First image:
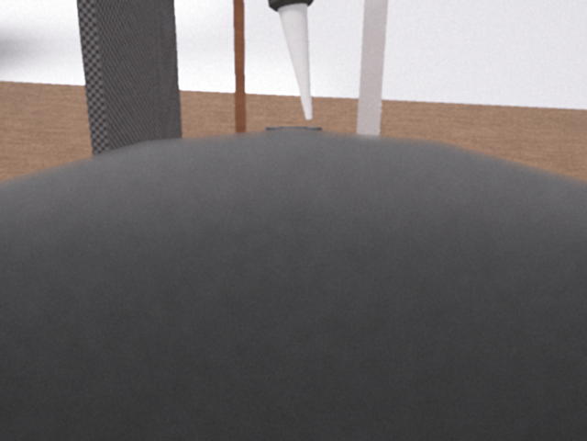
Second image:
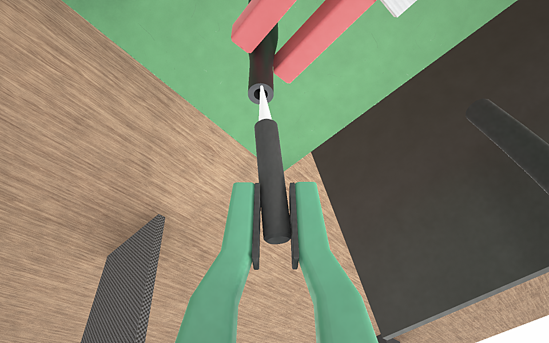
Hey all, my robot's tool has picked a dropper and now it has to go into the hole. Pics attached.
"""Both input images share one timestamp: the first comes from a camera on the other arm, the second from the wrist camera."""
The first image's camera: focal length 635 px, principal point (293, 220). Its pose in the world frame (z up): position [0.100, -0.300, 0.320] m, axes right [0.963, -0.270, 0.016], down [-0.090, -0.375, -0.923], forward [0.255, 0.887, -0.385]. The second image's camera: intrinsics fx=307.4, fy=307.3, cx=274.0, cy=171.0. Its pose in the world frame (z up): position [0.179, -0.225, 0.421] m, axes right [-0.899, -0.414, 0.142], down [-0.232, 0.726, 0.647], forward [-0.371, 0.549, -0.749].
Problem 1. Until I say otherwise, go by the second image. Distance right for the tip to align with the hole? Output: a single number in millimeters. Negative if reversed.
0
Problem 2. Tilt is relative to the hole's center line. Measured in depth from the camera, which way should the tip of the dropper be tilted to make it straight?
Away from the camera
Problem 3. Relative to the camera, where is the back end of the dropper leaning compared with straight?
Away from the camera
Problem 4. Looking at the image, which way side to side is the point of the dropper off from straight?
Left
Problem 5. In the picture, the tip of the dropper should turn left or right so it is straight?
right
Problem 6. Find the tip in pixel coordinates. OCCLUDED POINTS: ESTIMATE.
(261, 86)
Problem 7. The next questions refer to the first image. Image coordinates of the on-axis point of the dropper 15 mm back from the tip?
(298, 47)
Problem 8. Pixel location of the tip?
(309, 119)
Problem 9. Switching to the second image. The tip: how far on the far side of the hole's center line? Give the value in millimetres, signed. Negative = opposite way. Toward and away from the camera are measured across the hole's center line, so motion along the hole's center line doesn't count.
-6
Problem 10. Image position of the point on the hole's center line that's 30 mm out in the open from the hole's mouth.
(259, 137)
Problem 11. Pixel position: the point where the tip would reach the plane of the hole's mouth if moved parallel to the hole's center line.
(261, 84)
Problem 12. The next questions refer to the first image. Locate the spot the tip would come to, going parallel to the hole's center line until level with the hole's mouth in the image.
(309, 128)
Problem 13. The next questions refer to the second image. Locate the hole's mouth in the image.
(260, 94)
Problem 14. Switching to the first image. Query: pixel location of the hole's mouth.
(293, 127)
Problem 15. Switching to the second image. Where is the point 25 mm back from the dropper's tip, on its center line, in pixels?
(266, 128)
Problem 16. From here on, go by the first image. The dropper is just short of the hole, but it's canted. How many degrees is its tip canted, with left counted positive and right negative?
-8.8°
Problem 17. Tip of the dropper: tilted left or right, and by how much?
Right by 8.8°
